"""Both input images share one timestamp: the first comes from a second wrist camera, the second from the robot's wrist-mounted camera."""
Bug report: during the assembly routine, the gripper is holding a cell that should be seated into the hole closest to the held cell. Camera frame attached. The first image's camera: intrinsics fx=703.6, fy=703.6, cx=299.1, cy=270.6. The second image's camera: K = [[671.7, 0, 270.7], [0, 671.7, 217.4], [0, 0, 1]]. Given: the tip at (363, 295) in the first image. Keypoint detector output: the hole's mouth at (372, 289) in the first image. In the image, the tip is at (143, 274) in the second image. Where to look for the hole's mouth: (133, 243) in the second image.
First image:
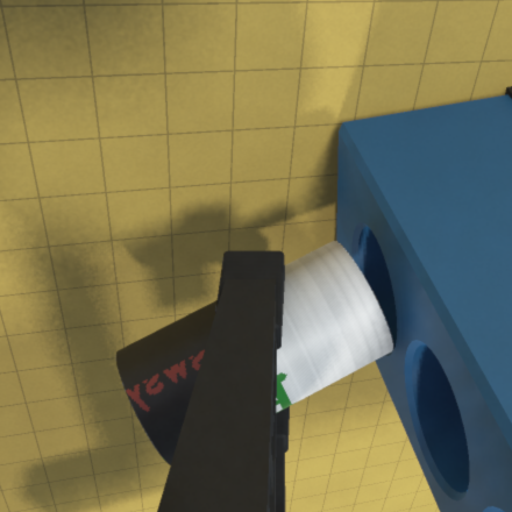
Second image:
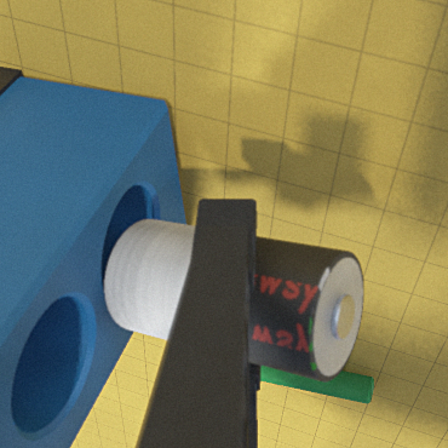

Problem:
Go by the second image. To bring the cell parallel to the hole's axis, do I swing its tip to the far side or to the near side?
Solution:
near side
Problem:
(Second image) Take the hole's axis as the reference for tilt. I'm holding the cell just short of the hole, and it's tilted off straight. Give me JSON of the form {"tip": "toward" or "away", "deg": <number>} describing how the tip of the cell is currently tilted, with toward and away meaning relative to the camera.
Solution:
{"tip": "away", "deg": 16}
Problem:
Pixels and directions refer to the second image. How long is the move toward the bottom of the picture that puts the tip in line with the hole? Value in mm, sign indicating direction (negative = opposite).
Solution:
-7
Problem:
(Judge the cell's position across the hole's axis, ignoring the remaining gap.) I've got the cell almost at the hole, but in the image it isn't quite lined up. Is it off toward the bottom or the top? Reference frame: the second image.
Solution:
bottom
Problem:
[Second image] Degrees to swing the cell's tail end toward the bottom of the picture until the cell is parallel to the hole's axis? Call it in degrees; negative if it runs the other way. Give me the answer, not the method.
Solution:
1
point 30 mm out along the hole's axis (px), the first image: (238, 317)
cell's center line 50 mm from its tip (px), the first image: (145, 408)
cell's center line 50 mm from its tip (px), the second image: (340, 316)
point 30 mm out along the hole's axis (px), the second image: (254, 270)
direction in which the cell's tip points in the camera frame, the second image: [-0.87, -0.13, 0.48]
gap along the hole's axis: 4 mm
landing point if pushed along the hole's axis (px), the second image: (127, 270)
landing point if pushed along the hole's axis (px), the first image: (381, 291)
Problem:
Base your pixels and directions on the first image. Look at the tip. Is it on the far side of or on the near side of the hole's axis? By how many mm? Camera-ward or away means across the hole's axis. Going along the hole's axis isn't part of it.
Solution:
near side, 6 mm
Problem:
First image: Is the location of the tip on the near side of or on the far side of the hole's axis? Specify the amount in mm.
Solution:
near side, 6 mm
